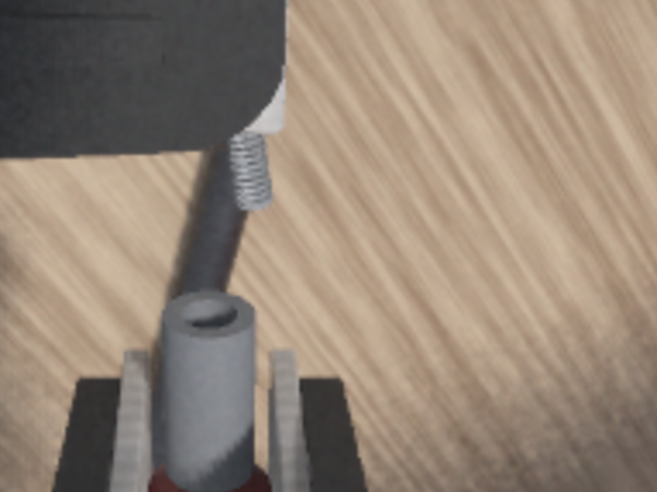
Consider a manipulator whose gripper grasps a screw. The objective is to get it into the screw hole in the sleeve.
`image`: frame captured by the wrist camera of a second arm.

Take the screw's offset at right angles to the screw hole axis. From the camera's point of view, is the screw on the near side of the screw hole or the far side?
The far side.
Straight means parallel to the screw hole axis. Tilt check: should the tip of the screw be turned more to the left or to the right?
left
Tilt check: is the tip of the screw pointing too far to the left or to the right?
right
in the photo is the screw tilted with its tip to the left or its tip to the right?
right
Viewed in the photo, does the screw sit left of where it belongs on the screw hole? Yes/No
No
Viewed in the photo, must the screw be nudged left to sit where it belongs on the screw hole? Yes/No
Yes
